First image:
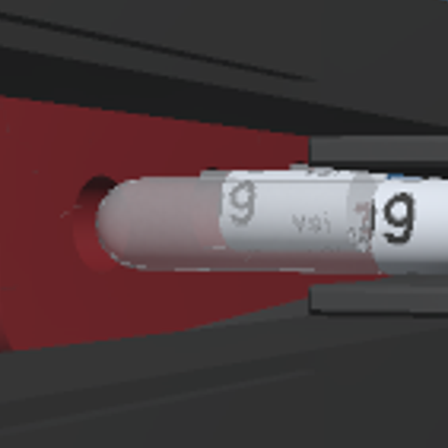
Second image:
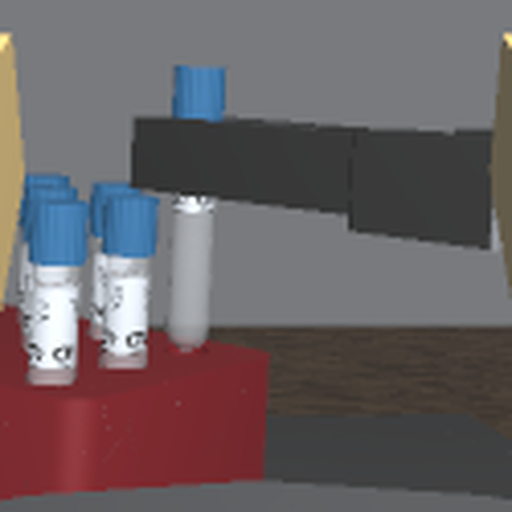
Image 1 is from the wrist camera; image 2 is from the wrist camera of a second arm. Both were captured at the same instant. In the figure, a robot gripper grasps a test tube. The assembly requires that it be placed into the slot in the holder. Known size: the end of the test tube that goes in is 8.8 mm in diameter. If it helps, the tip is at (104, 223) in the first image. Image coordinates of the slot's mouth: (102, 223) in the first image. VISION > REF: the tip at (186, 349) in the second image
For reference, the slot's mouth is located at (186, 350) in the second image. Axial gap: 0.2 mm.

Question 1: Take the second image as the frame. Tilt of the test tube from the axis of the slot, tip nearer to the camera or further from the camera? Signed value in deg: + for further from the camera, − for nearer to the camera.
0
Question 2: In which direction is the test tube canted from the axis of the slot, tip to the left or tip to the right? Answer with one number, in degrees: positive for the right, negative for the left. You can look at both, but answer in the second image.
0
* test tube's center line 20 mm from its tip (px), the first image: (295, 225)
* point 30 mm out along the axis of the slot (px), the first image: (393, 225)
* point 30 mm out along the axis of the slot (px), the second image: (193, 208)
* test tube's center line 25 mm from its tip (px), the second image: (192, 231)
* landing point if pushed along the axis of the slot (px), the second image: (186, 350)
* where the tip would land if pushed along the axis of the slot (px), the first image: (102, 223)
